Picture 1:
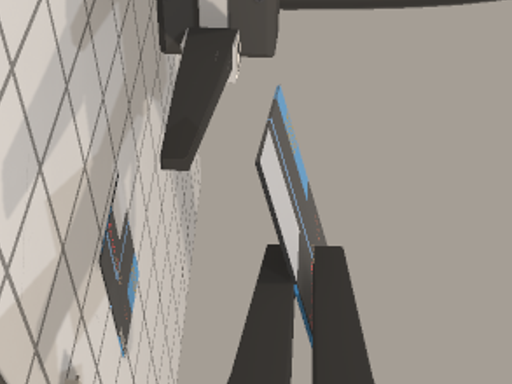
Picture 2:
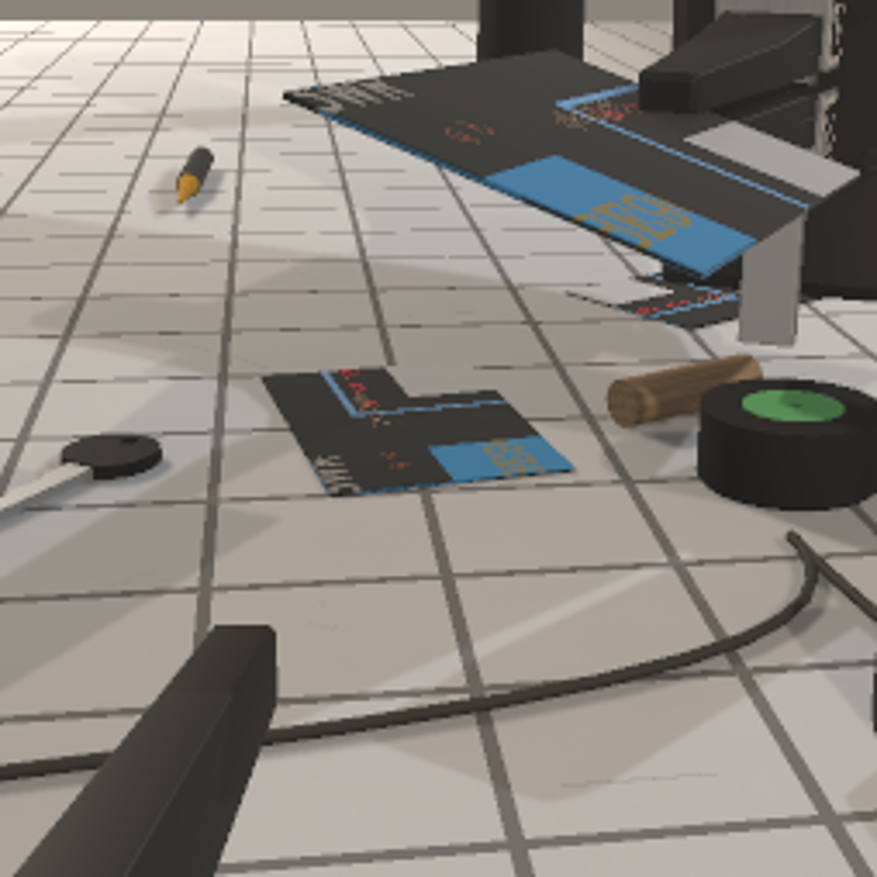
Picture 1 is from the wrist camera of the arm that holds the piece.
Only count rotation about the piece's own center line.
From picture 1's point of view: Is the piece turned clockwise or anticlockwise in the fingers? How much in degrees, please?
Anticlockwise, 17°
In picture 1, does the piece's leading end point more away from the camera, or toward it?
Away
